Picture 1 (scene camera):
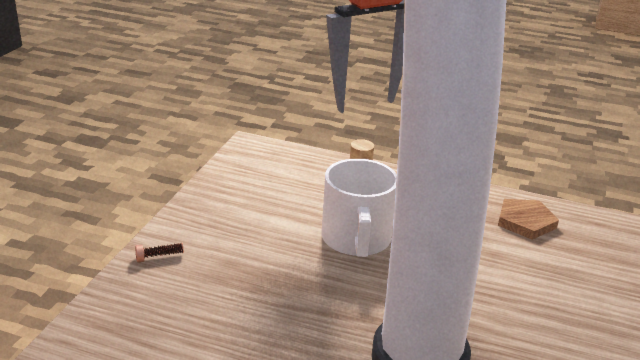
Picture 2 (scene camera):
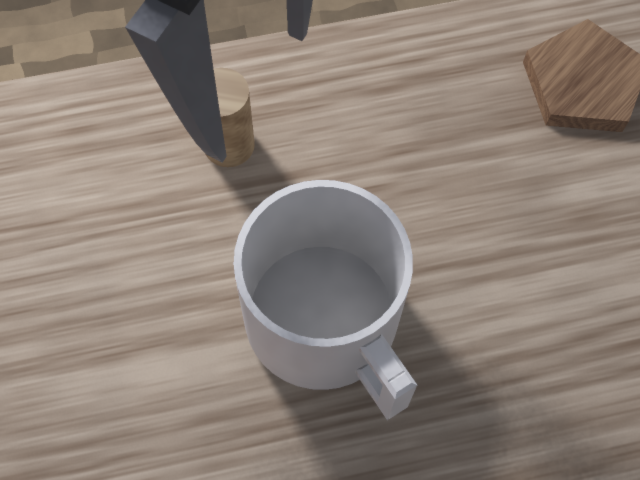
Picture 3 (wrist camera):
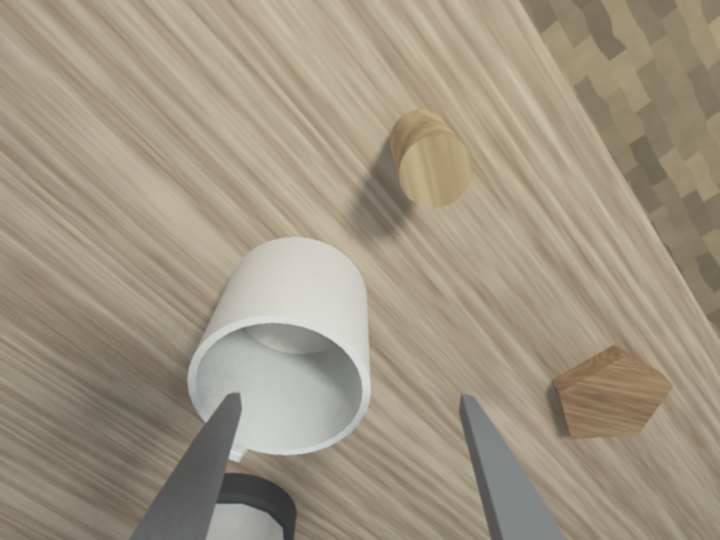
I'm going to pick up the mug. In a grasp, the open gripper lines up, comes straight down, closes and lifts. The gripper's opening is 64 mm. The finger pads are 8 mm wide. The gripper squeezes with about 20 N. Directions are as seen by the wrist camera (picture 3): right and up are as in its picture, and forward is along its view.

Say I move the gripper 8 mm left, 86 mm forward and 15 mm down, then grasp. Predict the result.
It's held firmly, and lifts cleanly.

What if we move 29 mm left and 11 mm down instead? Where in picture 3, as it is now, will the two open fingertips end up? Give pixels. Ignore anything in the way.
[141, 437] and [361, 439]

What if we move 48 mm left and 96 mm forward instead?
[192, 347] and [321, 348]
